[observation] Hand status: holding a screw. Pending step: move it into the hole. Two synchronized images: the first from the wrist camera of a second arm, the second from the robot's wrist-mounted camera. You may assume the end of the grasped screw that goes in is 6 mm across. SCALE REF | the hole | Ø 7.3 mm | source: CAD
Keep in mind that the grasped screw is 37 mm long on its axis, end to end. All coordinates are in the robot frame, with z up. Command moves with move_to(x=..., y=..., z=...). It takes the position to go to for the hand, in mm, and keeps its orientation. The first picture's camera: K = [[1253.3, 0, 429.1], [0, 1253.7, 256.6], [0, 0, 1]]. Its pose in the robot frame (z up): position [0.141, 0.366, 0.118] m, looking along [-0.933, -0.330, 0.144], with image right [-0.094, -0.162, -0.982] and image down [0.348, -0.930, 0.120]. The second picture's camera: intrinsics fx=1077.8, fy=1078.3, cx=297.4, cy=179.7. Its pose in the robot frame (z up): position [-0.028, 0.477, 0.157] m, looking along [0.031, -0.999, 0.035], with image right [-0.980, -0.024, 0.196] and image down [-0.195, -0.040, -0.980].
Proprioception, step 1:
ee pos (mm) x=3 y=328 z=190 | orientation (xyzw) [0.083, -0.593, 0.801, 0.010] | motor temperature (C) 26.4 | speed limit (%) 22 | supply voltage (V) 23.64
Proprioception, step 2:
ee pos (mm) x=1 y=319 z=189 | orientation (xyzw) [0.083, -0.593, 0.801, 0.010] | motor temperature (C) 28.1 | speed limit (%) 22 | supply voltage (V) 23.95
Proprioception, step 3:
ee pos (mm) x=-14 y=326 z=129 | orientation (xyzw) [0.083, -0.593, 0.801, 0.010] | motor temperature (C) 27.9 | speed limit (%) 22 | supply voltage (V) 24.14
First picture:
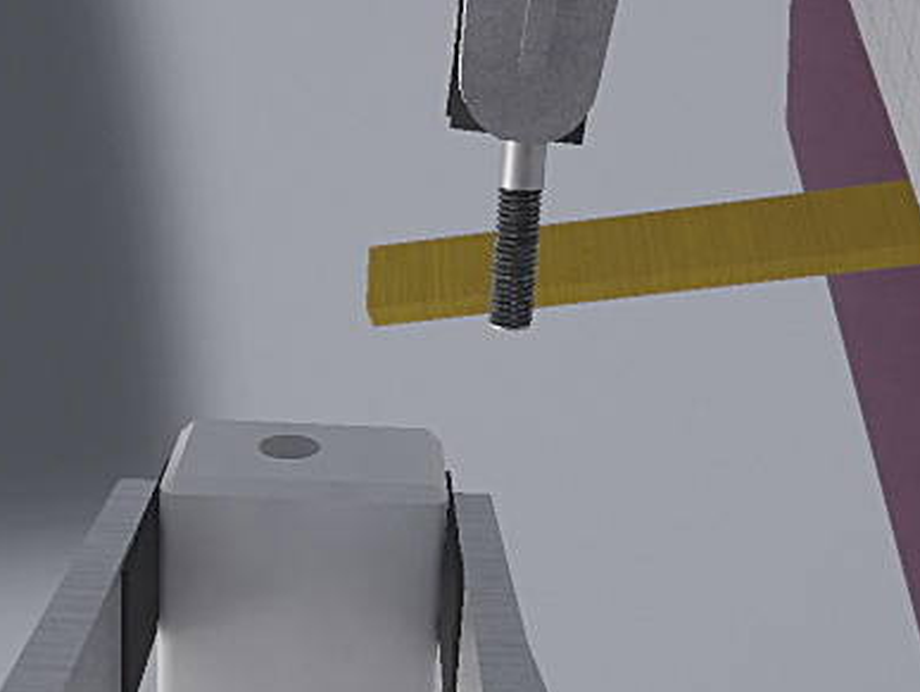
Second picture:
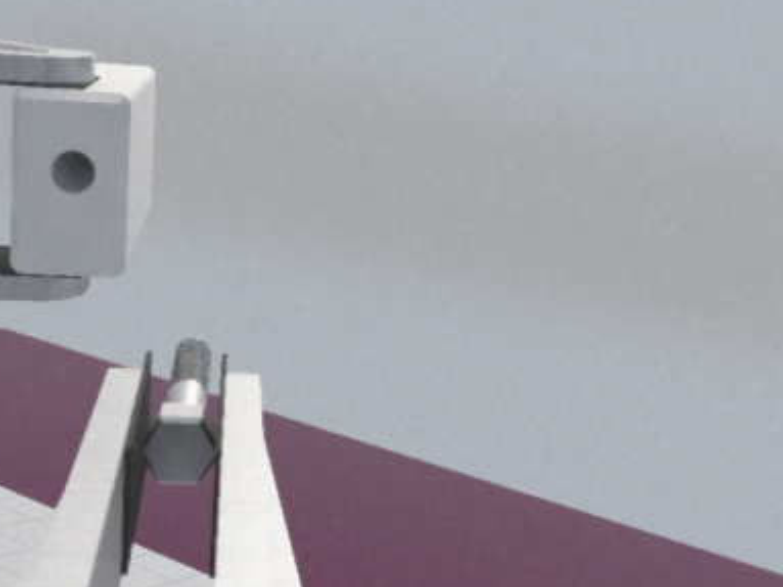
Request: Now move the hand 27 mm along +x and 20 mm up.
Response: move_to(x=13, y=326, z=149)

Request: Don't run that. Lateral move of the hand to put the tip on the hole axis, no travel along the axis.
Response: move_to(x=11, y=334, z=152)

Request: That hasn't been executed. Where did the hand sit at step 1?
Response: x=3 y=328 z=190

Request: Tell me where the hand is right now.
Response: x=-14 y=326 z=129
